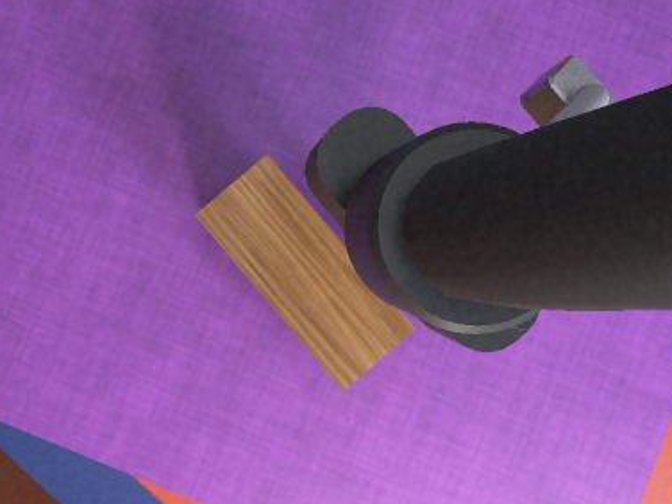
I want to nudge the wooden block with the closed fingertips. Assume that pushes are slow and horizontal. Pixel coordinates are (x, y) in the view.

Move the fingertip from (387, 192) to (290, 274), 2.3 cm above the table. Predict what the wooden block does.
It slides along with almost no turn.
